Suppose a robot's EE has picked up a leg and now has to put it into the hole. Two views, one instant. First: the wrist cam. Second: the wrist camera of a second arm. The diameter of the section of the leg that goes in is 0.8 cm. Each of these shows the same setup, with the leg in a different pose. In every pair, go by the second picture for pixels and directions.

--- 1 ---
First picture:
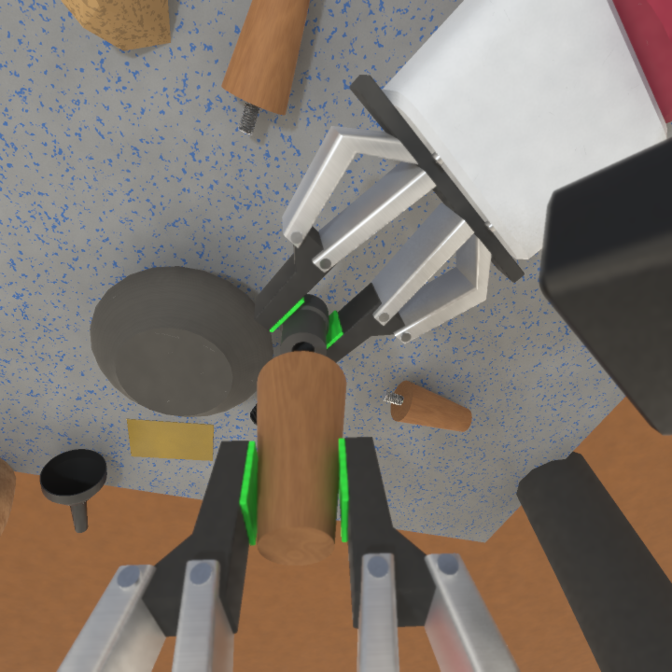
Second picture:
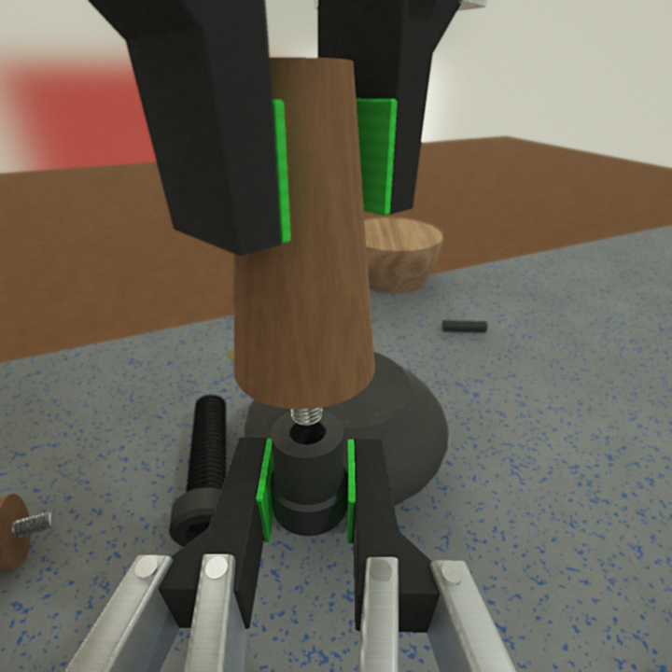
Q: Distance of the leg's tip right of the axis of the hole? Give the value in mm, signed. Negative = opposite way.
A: 0.0

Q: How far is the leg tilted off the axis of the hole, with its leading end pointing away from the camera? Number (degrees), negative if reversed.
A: 0

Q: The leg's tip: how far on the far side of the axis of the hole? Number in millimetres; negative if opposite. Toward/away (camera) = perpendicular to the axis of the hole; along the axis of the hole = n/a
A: 0.0

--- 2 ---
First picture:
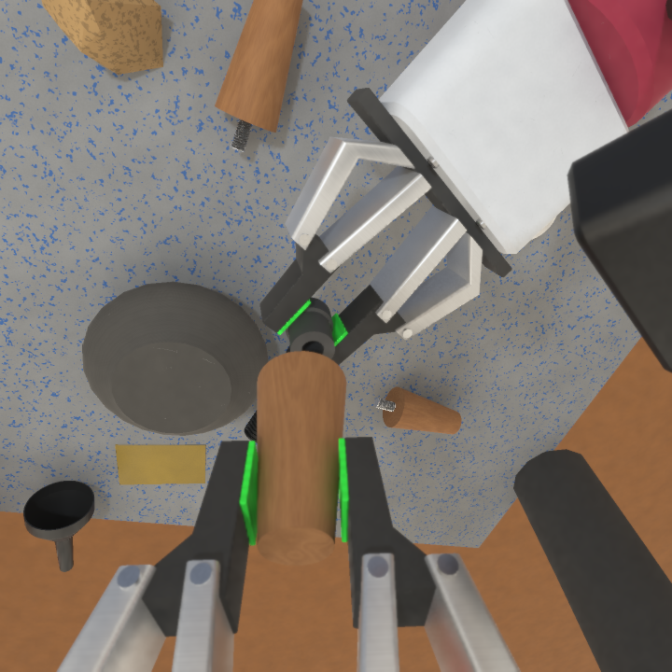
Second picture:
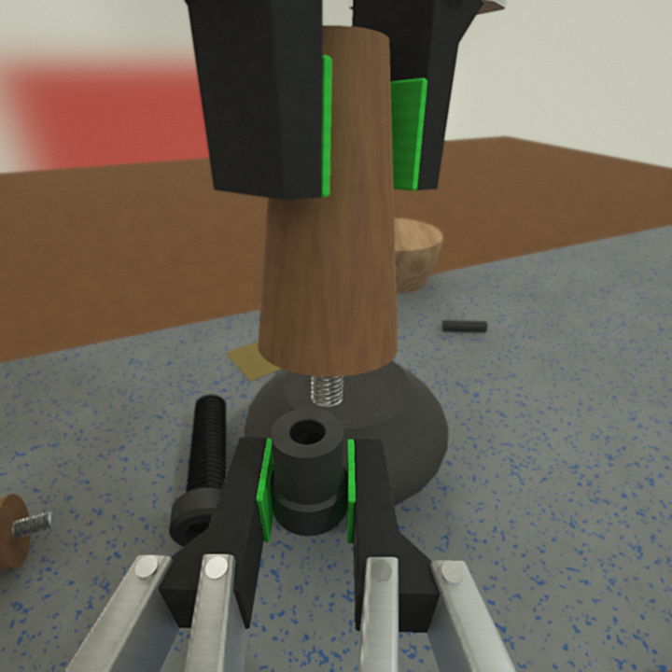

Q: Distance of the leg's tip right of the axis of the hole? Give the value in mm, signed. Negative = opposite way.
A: +5.2

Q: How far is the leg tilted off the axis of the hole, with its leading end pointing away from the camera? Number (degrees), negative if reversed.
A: -6

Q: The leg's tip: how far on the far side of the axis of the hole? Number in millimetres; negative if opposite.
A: +1.1

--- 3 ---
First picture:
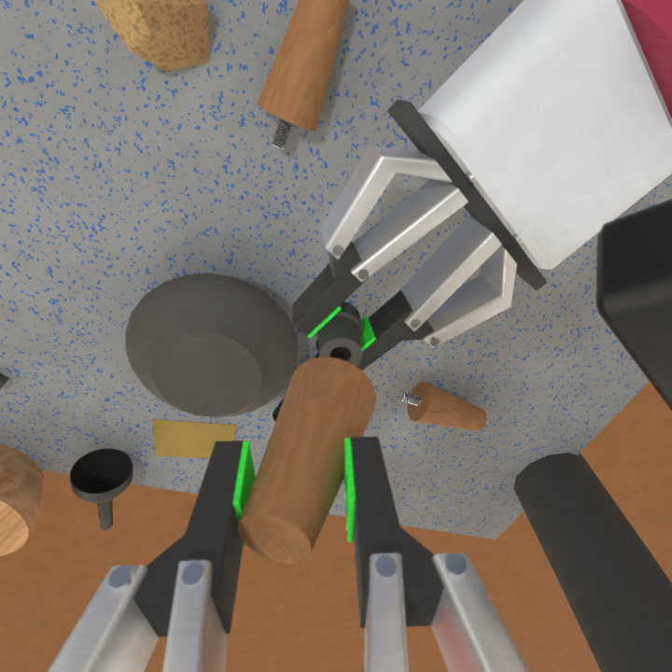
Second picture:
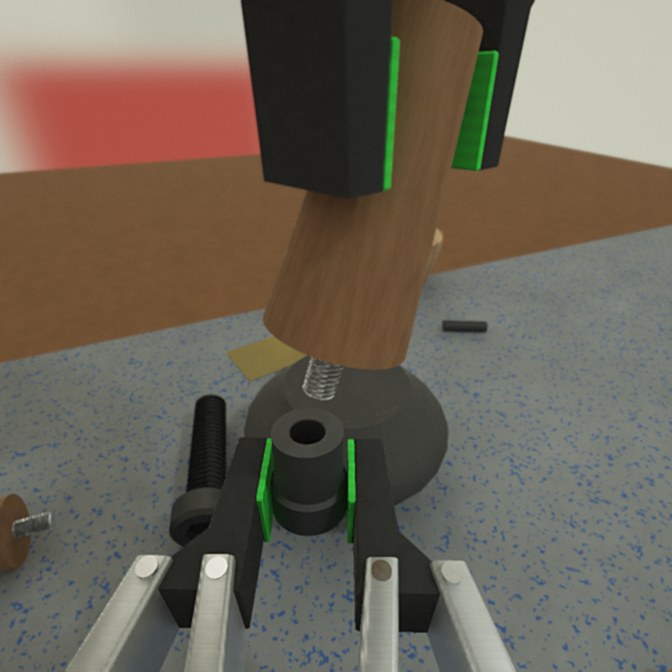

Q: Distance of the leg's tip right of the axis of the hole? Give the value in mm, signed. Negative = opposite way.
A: +3.0

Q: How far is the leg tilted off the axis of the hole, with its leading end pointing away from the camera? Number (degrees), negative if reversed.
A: -7

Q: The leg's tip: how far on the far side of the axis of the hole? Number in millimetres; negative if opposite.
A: -3.2

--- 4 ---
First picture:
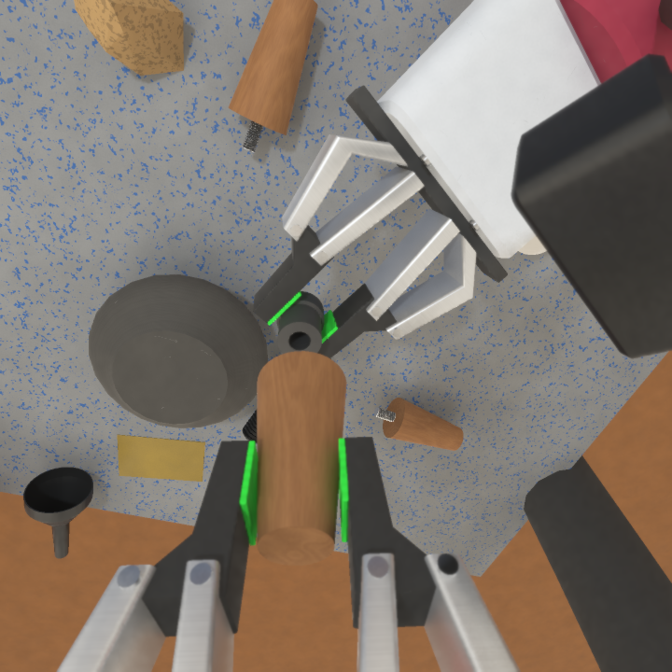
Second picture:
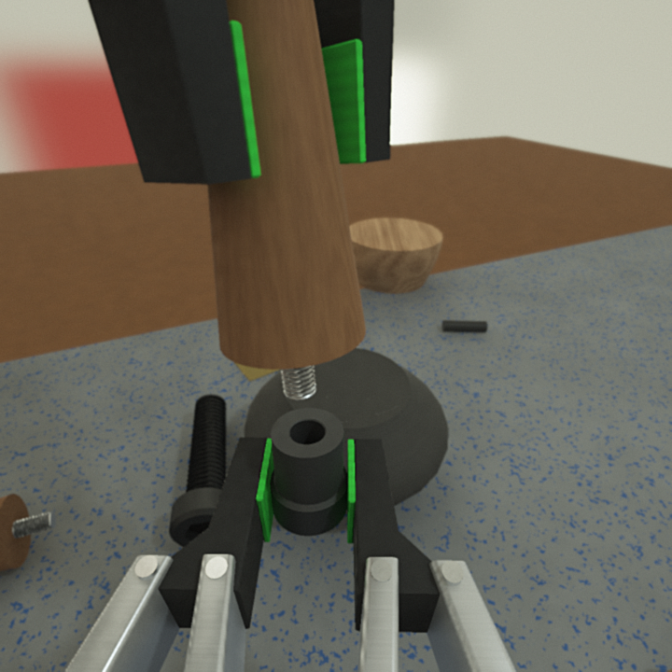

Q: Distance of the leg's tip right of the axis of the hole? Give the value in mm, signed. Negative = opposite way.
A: -1.4

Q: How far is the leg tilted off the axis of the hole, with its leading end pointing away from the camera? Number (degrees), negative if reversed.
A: -5

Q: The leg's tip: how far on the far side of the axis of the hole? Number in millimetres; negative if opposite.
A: -1.0

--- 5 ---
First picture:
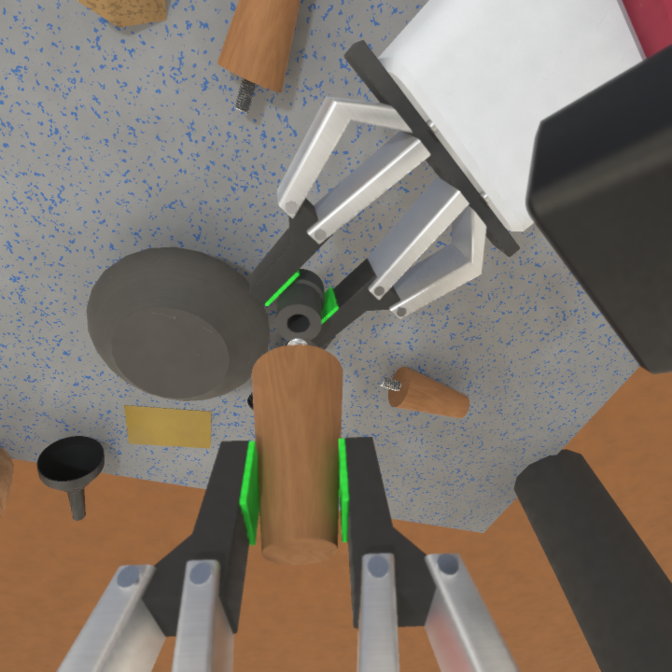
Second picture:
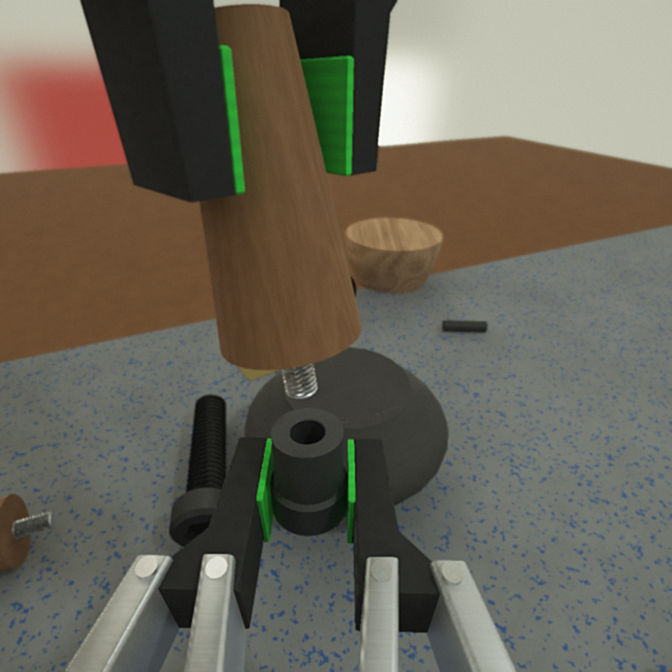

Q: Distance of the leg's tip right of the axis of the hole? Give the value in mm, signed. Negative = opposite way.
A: -1.0

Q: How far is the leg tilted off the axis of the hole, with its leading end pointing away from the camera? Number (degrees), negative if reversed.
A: -5

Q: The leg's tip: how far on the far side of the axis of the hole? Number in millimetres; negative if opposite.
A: +1.3
